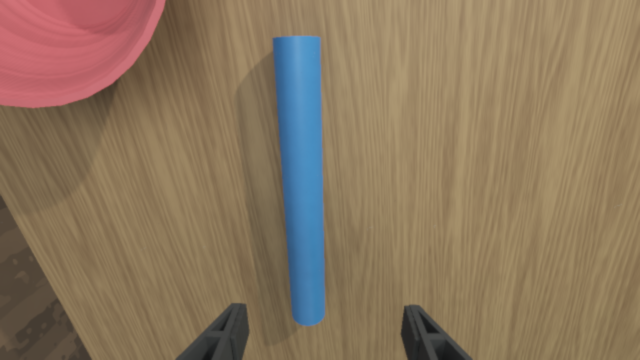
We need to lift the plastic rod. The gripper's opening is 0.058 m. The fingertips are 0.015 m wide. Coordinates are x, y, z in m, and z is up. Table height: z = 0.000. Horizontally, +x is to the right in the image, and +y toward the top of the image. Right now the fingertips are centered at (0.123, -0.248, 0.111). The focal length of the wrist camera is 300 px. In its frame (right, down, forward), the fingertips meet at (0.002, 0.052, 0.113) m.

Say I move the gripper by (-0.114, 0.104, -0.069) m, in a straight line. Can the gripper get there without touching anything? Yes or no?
No
